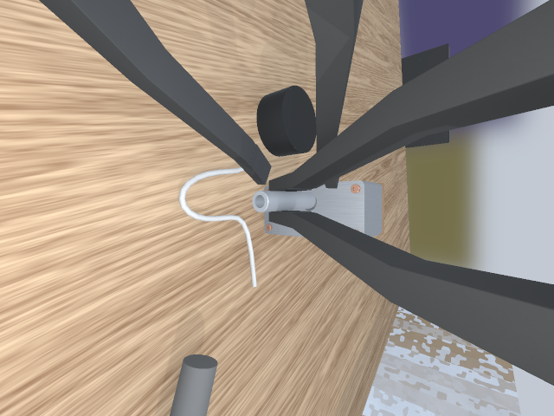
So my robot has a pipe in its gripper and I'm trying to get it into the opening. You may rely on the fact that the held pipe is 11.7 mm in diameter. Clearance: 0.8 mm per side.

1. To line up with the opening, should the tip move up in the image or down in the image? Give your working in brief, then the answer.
Tip at [308, 200], opening at [309, 201]
Gap along the axis ≈ 13.1 mm
Pushed straight in, it lands at [317, 200]
Its miss has a component of 1.6 px up in the image
Scale that way ≈ 1.34 px/mm
Offset = 1.6 / 1.34 = 1.2 mm
Final answer: down

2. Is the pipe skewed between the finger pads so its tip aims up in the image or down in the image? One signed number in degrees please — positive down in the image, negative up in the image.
-2

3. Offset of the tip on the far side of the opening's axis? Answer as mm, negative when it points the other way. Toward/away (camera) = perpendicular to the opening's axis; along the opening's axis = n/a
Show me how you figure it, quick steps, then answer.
Tip at [308, 200], opening at [309, 201]
Gap along the axis ≈ 13.1 mm
Pushed straight in, it lands at [317, 200]
Its miss has a component of 8.2 px towards the camera
Scale that way ≈ 1.18 px/mm
Offset = 8.2 / 1.18 = 6.9 mm
Final answer: -6.9
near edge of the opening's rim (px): [316, 201]
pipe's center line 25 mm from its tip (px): [287, 200]
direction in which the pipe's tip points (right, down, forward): [0.61, -0.04, 0.80]
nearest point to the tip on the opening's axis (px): [299, 202]
